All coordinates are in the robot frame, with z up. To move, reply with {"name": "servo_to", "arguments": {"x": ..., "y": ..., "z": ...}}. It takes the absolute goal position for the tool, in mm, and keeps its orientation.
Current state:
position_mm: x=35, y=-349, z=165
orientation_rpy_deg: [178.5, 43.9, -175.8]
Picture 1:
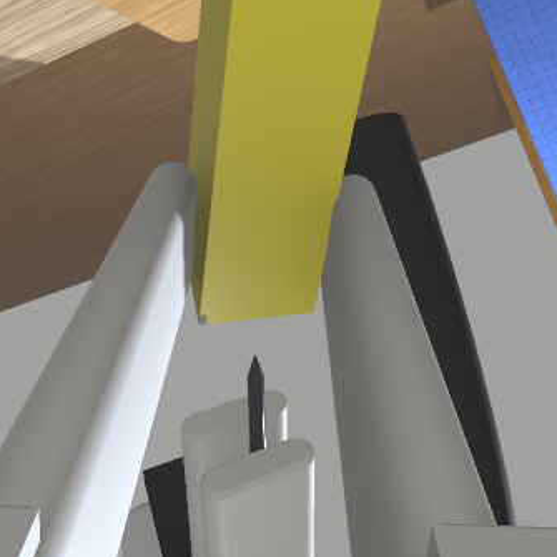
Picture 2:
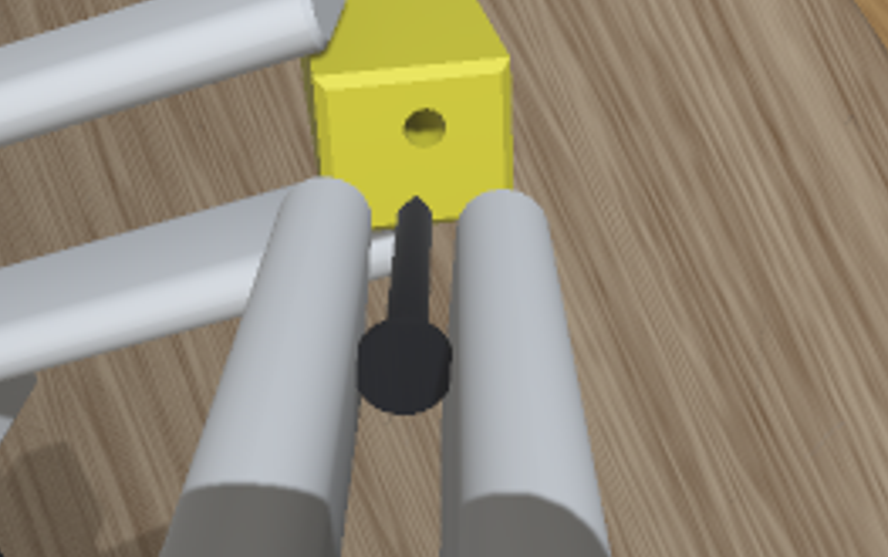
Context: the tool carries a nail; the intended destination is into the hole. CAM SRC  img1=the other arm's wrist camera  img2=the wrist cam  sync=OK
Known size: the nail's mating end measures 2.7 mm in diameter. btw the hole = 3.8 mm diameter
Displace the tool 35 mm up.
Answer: {"name": "servo_to", "arguments": {"x": 35, "y": -349, "z": 200}}
